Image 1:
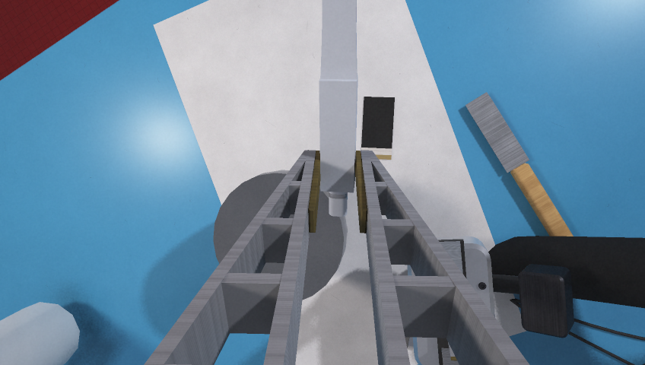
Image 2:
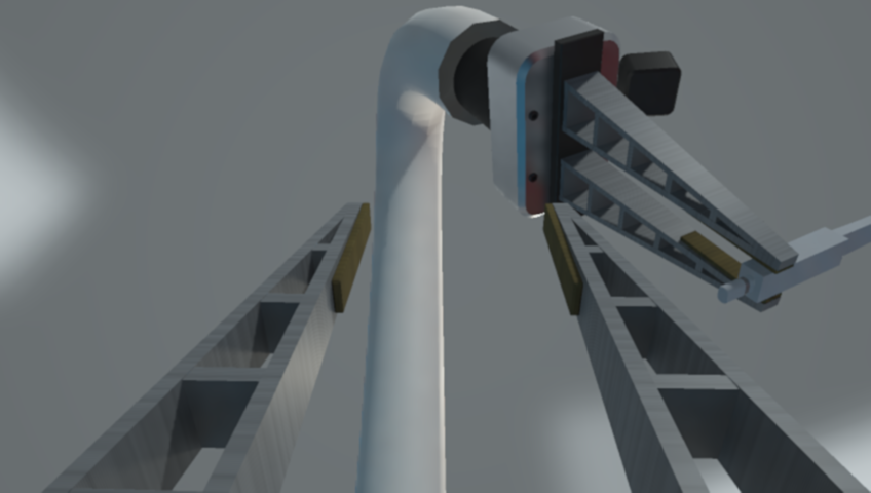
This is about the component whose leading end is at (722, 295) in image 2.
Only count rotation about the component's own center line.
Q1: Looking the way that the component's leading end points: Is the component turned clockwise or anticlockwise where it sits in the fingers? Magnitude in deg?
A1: 5 degrees clockwise
